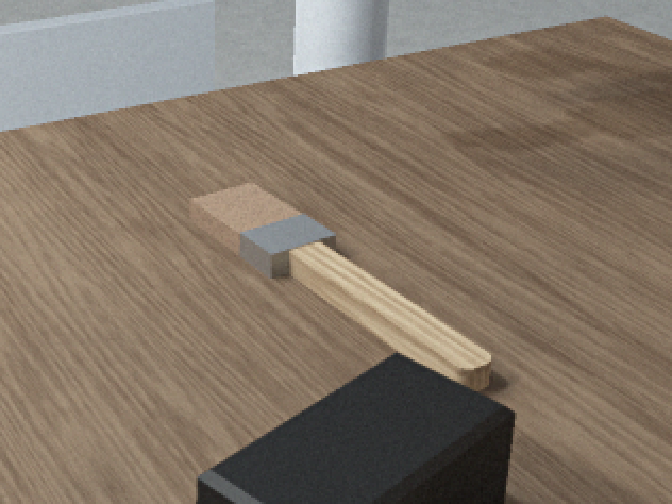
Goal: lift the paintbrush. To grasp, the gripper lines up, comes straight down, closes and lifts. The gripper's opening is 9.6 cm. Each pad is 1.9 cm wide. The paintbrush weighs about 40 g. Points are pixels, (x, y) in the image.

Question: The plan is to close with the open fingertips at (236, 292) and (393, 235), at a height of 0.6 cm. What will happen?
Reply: It's held firmly, and lifts cleanly.
